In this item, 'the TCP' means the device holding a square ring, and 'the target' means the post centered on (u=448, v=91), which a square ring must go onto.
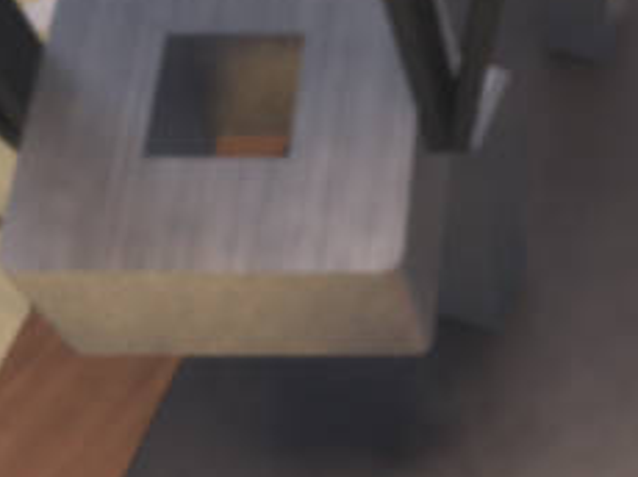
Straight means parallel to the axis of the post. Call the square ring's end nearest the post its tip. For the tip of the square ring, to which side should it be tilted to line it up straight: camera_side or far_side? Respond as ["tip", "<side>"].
["tip", "far_side"]

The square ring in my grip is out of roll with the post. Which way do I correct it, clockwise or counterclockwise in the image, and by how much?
Clockwise, by 17°.

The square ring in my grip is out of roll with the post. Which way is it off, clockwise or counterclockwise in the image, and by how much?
Counterclockwise, by 17°.

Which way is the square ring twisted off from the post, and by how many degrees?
Counterclockwise, 17°

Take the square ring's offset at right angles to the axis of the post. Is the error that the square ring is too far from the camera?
No

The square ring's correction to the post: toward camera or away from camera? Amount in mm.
Away from camera, 8.6 mm.

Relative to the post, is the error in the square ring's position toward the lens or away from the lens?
Toward the lens

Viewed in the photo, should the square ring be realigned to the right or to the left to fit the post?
Right

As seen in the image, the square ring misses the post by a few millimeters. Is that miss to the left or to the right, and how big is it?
To the left, 14.9 mm

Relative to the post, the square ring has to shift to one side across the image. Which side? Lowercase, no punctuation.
right

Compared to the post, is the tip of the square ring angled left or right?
Right.
